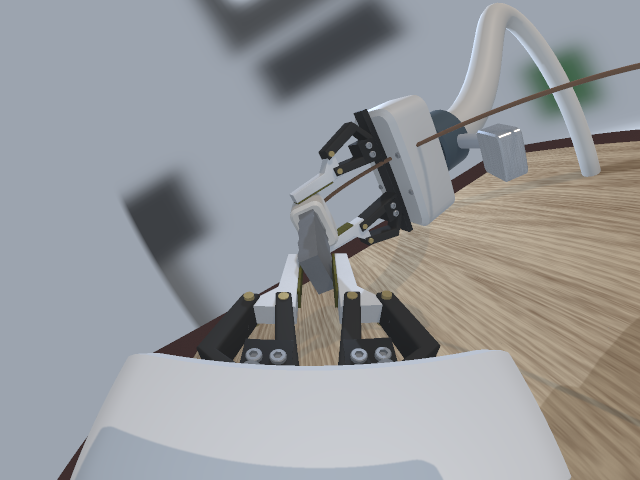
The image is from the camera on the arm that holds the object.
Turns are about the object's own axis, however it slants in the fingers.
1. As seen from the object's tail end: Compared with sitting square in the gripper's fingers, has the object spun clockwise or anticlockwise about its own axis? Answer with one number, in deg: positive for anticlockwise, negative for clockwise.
24
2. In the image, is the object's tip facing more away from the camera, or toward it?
Away
